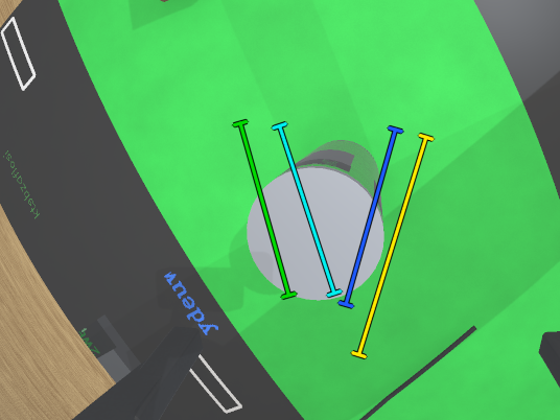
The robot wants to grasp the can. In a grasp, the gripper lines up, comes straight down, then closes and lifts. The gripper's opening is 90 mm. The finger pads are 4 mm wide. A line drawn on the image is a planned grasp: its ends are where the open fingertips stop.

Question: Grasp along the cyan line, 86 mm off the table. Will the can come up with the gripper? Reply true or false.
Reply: true
